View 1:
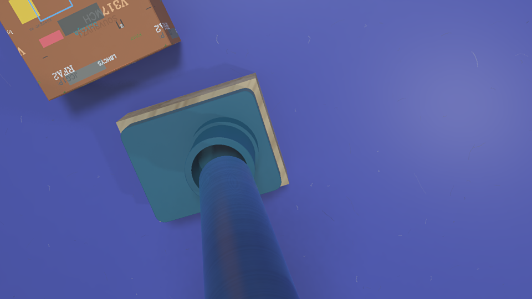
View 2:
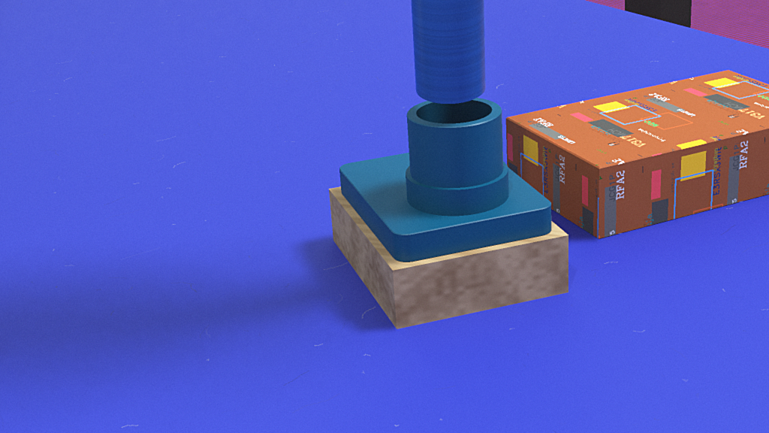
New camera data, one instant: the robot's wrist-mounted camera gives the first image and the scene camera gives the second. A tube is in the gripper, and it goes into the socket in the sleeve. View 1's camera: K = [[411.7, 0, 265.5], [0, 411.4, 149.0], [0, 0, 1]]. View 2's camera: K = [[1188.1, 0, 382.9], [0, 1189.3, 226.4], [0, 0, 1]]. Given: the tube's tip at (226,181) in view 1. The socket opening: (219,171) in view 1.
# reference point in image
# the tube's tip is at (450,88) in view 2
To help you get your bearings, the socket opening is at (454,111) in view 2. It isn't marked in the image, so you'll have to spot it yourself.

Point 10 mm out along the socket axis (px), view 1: (218,178)
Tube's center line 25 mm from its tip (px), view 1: (230,201)
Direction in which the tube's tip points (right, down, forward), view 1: [-0.17, -0.31, 0.94]
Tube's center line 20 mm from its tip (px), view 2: (449,41)
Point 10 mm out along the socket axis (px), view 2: (453,87)
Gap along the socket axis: 11 mm
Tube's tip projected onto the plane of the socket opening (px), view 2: (451,114)
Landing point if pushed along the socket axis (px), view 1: (227,173)
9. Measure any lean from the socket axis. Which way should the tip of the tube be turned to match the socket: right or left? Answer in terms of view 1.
Right
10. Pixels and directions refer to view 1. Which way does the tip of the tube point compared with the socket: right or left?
Left
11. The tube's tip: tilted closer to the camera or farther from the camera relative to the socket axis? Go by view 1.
Farther
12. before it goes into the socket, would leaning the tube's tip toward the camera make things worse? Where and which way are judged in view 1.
no
